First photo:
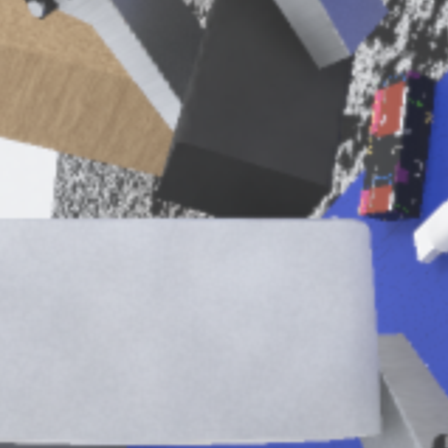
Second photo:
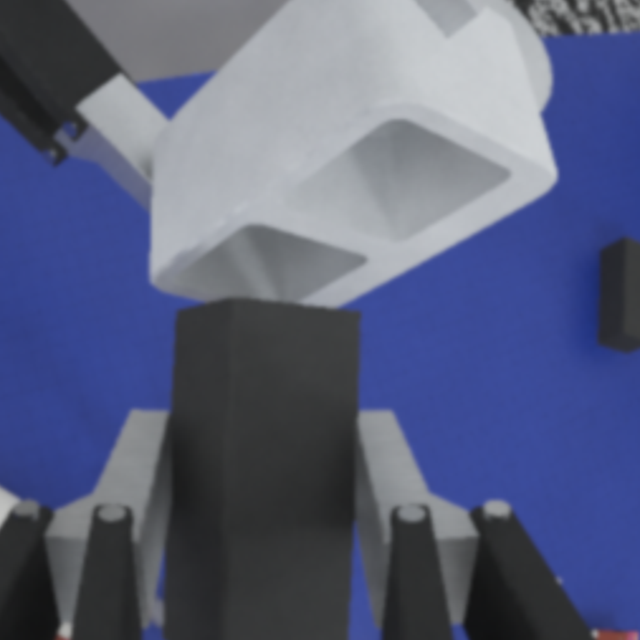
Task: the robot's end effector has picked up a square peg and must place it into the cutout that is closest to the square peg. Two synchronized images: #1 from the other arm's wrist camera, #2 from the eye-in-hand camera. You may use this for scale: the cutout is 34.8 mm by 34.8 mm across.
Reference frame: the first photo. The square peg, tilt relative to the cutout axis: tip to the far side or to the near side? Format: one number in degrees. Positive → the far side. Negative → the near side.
-7

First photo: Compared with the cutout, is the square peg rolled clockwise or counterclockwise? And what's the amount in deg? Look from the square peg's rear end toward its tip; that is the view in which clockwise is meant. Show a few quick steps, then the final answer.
Across its tip, its midline runs from [164, 171] to [309, 215]
Matched to the cutout, that would run from [163, 174] to [311, 212]
So it's rolled about 7° counterclockwise
Final answer: 7° counterclockwise

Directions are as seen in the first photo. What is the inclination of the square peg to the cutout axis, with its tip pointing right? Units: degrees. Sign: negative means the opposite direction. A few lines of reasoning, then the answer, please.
Tip at [237, 193]
30 mm back along its center line: [266, 74]
If it were straight, that would be at [232, 64]
The difference has a component of 34.4 px right
At about 4.5 px/mm, that's 34.4 / 4.5 = 7.6 mm
Its rear end leans asin(7.6 / 30) = 15° that way, so its tip points left
Final answer: -15

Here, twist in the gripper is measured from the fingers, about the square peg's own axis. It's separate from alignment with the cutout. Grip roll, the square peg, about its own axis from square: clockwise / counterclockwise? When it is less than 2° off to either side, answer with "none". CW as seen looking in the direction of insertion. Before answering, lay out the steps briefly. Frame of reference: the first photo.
Across its tip, its midline runs from [164, 171] to [309, 215]
Square in the fingers, that would run from [180, 159] to [289, 224]
So it's rolled about 29° clockwise
Final answer: clockwise

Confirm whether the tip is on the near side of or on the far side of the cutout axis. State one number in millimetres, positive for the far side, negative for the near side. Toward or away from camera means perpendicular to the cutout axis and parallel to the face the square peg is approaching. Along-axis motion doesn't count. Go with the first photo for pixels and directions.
-2.3
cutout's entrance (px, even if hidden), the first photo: [242, 246]
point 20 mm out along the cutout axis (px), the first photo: [238, 156]
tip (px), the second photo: [265, 311]
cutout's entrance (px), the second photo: [268, 271]
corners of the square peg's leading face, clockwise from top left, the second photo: [172, 310], [234, 296], [365, 311], [289, 322]
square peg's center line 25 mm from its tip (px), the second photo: [261, 423]
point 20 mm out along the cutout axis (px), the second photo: [273, 352]
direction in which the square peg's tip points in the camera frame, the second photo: [0.04, -0.97, 0.22]
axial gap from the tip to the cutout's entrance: 10.8 mm
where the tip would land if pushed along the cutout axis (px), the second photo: [263, 267]
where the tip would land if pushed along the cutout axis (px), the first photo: [239, 244]
